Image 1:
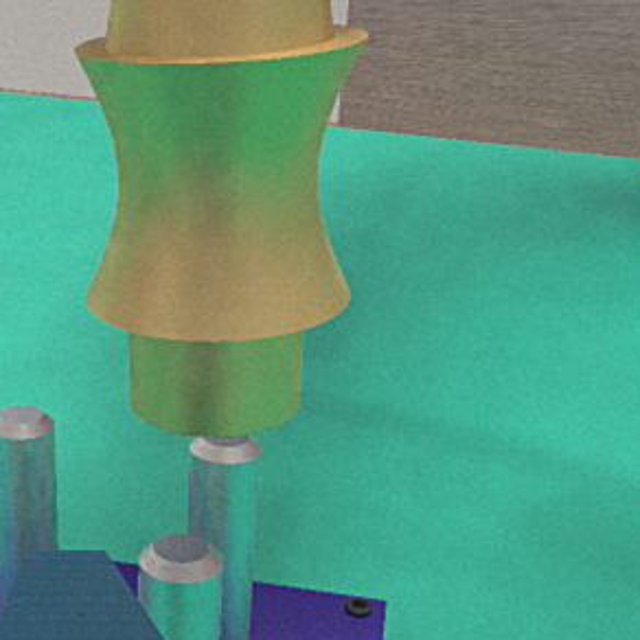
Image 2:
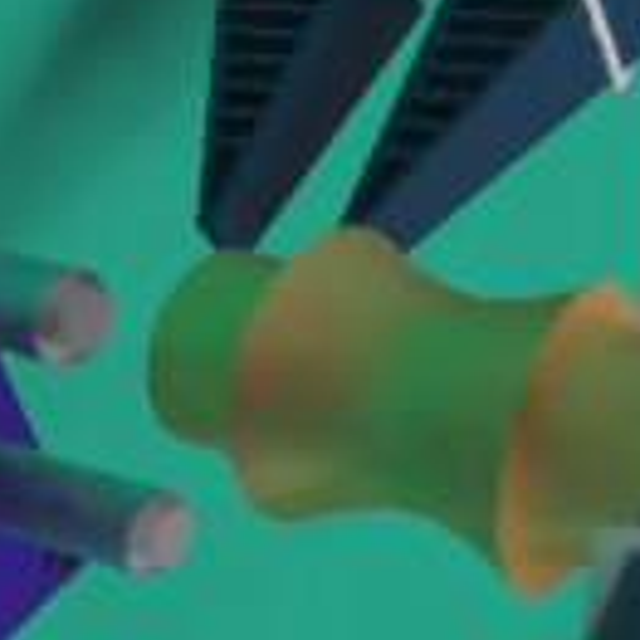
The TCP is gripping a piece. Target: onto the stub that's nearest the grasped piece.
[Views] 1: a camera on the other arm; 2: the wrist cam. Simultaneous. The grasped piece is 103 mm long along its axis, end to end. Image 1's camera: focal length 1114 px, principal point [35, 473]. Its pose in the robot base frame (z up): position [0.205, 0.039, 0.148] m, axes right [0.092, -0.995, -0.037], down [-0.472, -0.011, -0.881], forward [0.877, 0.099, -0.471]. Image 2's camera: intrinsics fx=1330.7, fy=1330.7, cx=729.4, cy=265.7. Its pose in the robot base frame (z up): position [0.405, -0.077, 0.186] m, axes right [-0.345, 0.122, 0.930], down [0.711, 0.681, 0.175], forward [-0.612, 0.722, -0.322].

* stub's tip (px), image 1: [181, 547]
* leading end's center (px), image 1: [214, 401]
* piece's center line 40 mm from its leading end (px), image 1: [217, 85]
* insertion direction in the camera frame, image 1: [0.04, 0.88, 0.47]
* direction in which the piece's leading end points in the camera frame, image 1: [0.07, 0.88, 0.47]
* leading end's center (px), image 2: [217, 345]
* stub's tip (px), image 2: [87, 321]
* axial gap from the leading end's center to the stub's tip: 22.0 mm
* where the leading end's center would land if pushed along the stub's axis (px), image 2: [65, 308]
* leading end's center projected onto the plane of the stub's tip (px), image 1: [208, 543]

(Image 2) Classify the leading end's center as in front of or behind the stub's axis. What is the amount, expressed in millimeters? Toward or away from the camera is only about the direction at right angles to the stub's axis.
in front, 3.9 mm

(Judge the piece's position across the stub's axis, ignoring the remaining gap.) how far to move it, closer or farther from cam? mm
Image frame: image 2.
farther, 3.9 mm

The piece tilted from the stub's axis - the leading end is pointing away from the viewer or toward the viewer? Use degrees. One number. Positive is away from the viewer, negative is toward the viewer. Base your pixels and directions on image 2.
-1.4

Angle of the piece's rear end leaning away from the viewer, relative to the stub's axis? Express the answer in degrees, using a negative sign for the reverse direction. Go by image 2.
1.4
